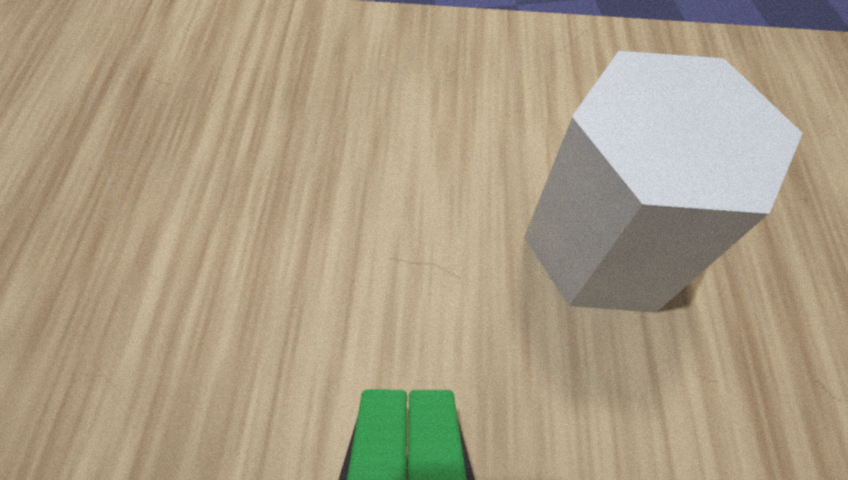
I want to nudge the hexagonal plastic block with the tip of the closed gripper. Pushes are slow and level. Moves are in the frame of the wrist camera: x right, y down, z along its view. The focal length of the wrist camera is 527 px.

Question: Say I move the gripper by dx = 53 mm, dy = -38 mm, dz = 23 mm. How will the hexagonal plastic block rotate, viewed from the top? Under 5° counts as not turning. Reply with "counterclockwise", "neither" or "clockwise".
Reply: counterclockwise

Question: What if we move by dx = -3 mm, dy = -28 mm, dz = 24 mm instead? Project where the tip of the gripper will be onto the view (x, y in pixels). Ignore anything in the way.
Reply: (397, 261)

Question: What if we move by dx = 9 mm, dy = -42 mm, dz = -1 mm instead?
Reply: (459, 187)
